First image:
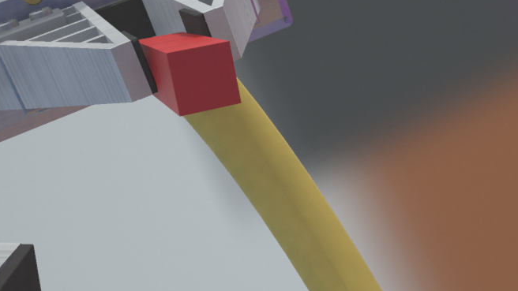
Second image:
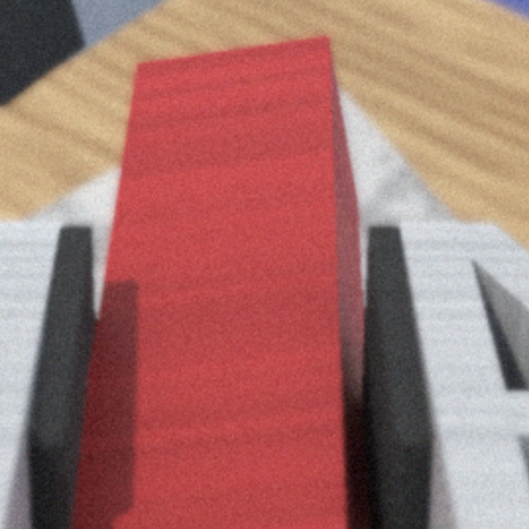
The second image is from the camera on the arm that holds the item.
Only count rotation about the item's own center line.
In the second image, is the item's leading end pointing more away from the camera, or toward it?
Away

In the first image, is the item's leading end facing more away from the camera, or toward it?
Toward

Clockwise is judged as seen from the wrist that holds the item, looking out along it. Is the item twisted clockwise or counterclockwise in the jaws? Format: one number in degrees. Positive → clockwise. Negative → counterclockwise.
-10
